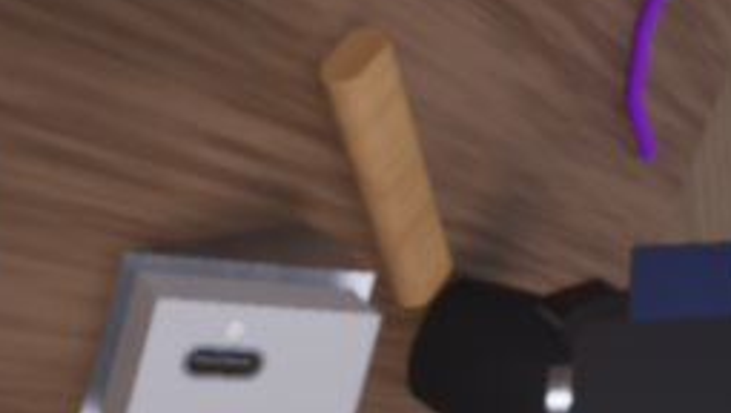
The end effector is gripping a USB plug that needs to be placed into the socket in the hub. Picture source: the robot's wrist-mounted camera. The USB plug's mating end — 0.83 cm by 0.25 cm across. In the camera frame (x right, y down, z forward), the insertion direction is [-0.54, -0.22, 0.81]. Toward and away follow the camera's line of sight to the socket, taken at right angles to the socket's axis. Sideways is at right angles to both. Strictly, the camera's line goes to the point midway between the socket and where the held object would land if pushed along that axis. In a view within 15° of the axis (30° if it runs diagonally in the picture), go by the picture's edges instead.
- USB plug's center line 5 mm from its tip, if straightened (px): [594, 313]
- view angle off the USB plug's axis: 37.1°

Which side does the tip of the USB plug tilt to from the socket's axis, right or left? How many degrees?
left, 0.8°
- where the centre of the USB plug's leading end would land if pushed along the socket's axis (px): [447, 200]

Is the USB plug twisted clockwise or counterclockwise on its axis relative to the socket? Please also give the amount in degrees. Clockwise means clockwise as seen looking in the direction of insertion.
counterclockwise, 21.9°

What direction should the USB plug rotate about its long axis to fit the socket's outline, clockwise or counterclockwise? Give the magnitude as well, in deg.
clockwise, 21.9°
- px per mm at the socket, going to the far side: 7.5
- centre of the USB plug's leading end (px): [571, 295]
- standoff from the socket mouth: 31.3 mm
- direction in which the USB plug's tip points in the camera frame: [-0.54, -0.20, 0.81]
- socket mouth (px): [224, 363]
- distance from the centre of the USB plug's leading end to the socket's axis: 31.7 mm
